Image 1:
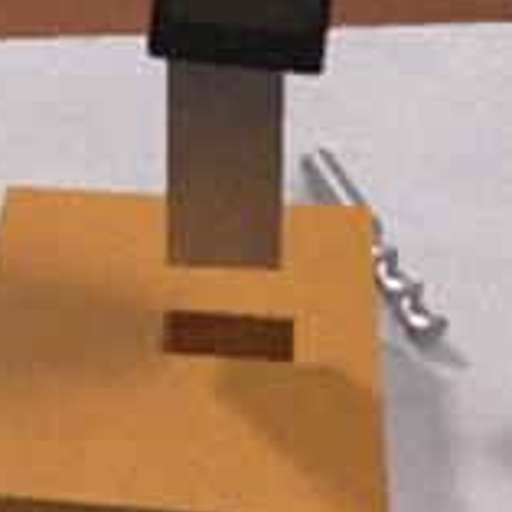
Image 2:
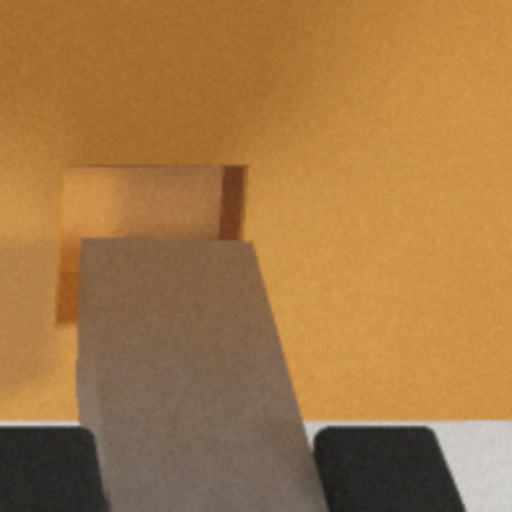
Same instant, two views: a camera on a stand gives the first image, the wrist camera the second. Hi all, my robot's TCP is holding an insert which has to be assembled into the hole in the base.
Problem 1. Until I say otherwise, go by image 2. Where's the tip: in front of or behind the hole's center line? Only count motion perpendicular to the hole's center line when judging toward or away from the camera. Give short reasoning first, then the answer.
Image 2: tip at (161, 310), hole at (149, 247)
Image 1: tip at (225, 248), hole at (229, 334)
Let g be the gap along the axis, d the offset away from image 2's camera, and s the offset to the right in image 2
s ≈ -0.4 mm
In image 2 it looks 5.1 mm out along the axis: 0.52 g + 0.85 d = 5.1
In image 1 it looks 10.5 mm out along the axis: 0.94 g + 0.09 d + 0.34 s = 10.5
Solving: g = 11.4 mm, d = -1.0 mm
Answer: in front
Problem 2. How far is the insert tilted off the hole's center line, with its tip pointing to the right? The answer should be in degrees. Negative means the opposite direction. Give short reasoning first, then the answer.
Tip at (161, 310)
20 mm back along its center line: (188, 456)
If it were straight, that would be at (202, 463)
The difference has a component of 12.0 px to the left
At about 14.02 px/mm, that's 12.0 / 14.02 = 0.9 mm
Its rear end leans asin(0.9 / 20) = 3° that way, so its tip points to the right
Answer: 3
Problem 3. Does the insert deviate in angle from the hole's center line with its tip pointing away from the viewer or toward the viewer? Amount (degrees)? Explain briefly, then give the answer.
If it were straight, the insert would be seen about 33° from end-on
It's seen about 31° from end-on
Its rear end leans 33 - 31 = 2° toward the viewer, so its tip points away from the viewer
Answer: 2 deg away
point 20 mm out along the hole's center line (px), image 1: (236, 181)
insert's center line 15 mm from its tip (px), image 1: (226, 134)
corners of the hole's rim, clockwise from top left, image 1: (168, 308), (294, 317), (293, 362), (162, 352)
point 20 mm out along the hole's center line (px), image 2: (185, 381)
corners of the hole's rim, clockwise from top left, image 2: (63, 168), (244, 168), (233, 324), (57, 324)
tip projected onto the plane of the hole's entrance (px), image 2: (142, 238)
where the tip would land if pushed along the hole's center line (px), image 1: (221, 336)
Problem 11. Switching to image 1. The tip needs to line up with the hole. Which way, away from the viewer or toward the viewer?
away
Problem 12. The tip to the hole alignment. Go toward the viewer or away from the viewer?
away
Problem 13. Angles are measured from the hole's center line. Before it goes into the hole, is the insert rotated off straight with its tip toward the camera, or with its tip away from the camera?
It's rotated with its tip away from the camera.
